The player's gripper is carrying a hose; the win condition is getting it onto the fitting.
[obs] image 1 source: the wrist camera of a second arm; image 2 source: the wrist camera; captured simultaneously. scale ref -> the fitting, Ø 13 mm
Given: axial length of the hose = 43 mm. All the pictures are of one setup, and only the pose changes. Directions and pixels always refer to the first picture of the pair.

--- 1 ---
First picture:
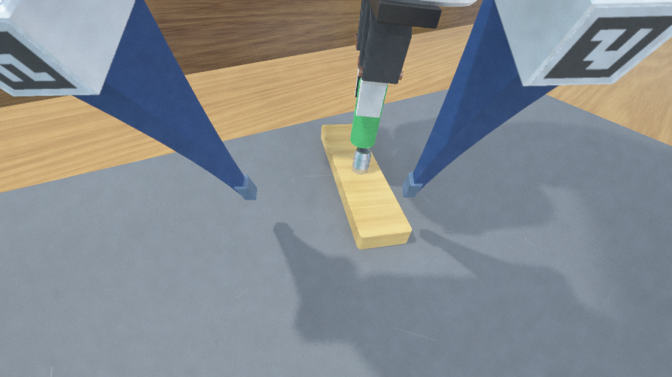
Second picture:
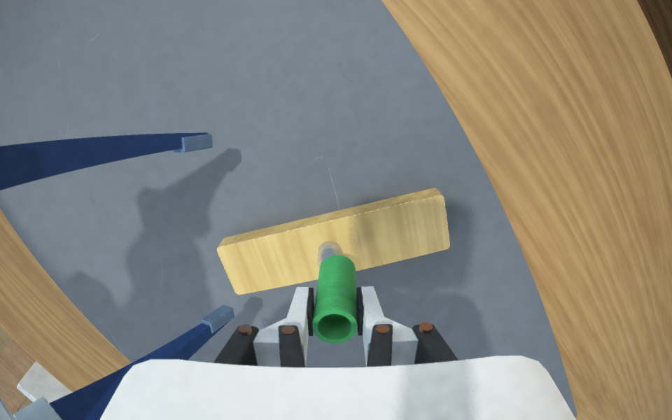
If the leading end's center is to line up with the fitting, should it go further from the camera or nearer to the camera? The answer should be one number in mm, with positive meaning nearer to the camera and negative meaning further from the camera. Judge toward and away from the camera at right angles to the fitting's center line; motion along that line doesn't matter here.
3.7

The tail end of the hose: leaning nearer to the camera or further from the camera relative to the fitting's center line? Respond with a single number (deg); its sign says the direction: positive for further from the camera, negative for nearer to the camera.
-2

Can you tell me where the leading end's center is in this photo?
(362, 141)

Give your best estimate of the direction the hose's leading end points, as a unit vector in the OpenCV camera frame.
[-0.09, 0.71, 0.70]

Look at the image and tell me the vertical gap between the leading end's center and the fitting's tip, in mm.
4.9

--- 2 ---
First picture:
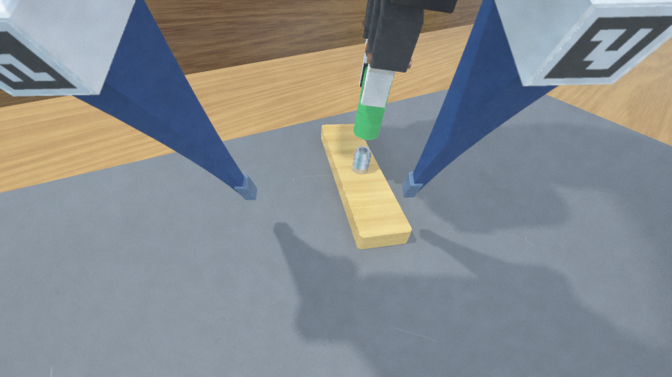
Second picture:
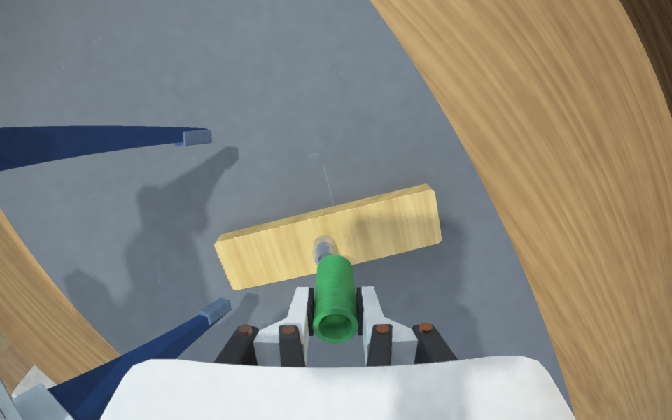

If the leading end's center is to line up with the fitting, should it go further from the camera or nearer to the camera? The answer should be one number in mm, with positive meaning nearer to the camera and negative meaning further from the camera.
5.1

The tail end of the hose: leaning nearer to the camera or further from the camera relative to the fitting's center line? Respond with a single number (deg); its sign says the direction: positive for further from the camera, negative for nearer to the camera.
-1

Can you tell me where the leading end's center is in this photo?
(365, 133)

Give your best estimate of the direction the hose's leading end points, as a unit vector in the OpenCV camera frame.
[-0.12, 0.72, 0.68]

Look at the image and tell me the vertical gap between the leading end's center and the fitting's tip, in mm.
11.0
